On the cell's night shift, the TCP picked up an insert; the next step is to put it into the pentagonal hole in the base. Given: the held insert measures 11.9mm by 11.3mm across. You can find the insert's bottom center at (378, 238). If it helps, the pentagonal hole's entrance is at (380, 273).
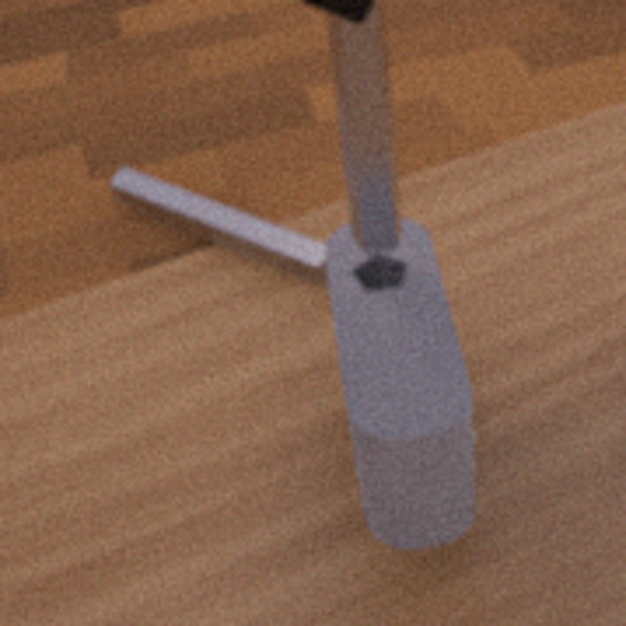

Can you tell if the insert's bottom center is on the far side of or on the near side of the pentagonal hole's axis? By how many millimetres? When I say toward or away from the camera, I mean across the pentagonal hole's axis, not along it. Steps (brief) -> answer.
Bottom at (378, 238), pentagonal hole at (380, 273)
Gap along the axis ≈ 10.3 mm
Pushed straight in, it lands at (382, 271)
Its miss has a component of 1.1 px to the far side
Scale that way ≈ 2.77 px/mm
Offset = 1.1 / 2.77 = 0.4 mm
=> Far side, 0.4 mm
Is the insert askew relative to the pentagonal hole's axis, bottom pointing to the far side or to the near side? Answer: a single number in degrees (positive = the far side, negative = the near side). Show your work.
If it were straight, the insert would be seen about 50° from end-on
It's seen about 51° from end-on
Its upper end leans 51 - 50 = 1° to the far side, so its bottom points to the near side
=> -1
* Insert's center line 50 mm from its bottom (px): (360, 51)
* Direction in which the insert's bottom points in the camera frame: [0.03, 0.81, 0.59]
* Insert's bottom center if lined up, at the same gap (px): (377, 239)
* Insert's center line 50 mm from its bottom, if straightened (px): (360, 51)
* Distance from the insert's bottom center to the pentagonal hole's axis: 0.5 mm
